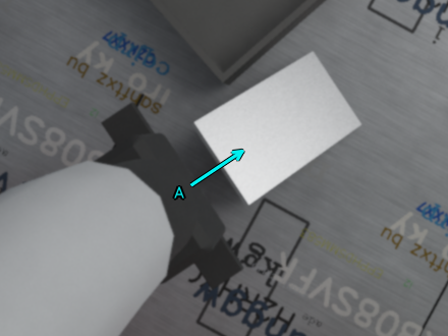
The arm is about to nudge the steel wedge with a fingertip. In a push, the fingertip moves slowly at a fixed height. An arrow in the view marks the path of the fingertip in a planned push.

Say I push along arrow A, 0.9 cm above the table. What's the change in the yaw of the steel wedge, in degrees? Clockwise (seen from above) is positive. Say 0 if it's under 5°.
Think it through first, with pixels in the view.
The push goes from (191, 184) to (242, 151).
In the view, it goes mostly right.
The center of mass is at (265, 135).
The push's line passes through the center of mass.
Pushing right, through the center of mass, slides it with almost no turn.
Answer: 0
